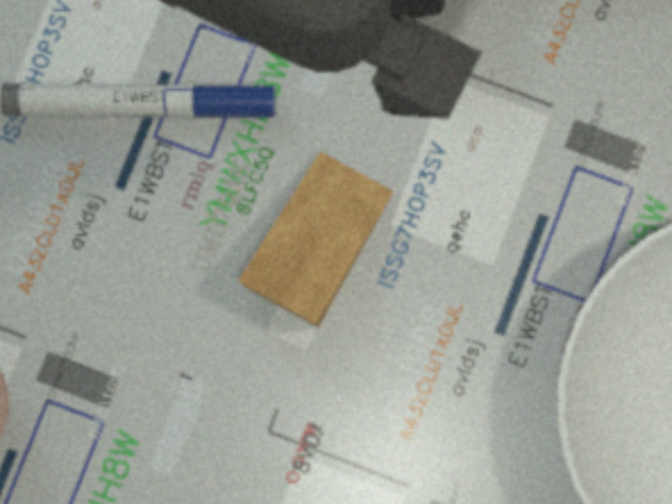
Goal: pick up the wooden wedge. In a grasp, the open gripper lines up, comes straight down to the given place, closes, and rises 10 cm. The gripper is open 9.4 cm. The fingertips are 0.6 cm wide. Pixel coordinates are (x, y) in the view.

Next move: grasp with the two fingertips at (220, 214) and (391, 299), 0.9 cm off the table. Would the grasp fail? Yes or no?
No
